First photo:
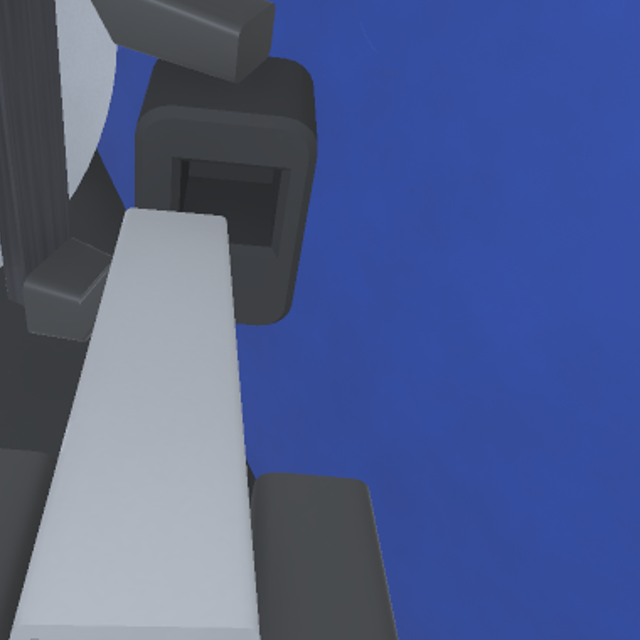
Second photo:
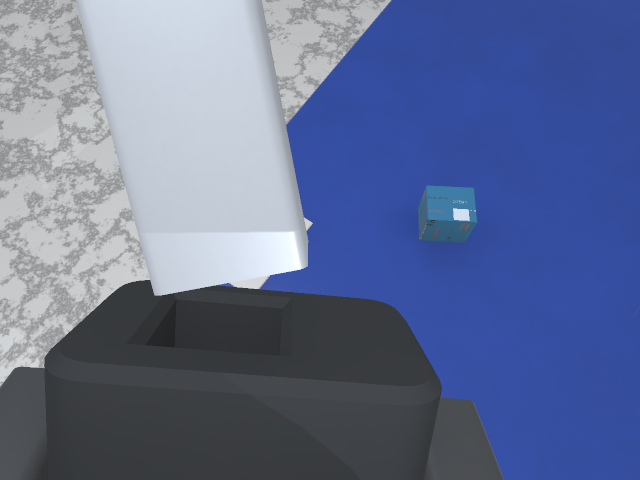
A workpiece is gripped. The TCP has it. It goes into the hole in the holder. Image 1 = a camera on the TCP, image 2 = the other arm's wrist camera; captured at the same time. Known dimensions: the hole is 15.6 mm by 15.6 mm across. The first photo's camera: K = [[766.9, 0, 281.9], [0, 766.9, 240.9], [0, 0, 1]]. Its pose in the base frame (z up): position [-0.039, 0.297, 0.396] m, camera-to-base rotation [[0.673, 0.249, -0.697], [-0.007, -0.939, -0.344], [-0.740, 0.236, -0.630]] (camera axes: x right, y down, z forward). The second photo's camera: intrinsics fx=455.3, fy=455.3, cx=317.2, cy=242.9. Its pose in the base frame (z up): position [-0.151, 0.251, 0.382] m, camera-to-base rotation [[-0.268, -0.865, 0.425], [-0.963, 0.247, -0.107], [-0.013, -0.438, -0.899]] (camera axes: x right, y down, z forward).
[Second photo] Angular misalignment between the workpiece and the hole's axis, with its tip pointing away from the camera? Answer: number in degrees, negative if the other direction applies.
-6

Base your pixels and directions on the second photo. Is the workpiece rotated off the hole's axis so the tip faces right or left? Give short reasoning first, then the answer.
Tip at (240, 263)
20 mm back along its center line: (198, 74)
If it were straight, that would be at (255, 71)
The difference has a component of 57.8 px left
At about 10.26 px/mm, that's 57.8 / 10.26 = 5.6 mm
Its back end leans asin(5.6 / 20) = 16° that way, so its tip points right
=> right

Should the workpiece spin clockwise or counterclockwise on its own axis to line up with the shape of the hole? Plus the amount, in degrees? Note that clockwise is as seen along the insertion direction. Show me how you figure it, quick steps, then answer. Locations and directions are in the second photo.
Across its tip, its midline runs from (174, 276) to (308, 251)
Matched to the hole, that would run from (173, 276) to (308, 250)
So it's rolled about 2° clockwise
=> 2° counterclockwise

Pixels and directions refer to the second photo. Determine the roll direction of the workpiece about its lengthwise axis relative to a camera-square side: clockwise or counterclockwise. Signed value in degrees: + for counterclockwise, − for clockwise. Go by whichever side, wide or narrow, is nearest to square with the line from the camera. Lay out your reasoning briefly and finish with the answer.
Across its tip, its midline runs from (174, 276) to (308, 251)
Square to the camera, that would run from (171, 279) to (307, 248)
So it's rolled about 11° clockwise
=> -11

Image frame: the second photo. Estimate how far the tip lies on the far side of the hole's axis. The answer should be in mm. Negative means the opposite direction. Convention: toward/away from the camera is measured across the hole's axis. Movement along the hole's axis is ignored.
-7.8
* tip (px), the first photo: (172, 258)
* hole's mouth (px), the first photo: (227, 210)
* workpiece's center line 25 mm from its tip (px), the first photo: (165, 341)
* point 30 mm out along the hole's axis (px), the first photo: (214, 349)
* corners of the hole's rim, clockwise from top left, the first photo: (180, 164), (281, 174), (271, 252), (177, 243)
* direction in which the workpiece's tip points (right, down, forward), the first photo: [-0.10, -0.38, 0.92]
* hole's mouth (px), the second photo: (222, 317)
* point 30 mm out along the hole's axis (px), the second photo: (238, 74)
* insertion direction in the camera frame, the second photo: [-0.11, 0.96, 0.24]
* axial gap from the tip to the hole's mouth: 9.9 mm
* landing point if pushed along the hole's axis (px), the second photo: (234, 345)
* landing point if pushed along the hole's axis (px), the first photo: (179, 218)
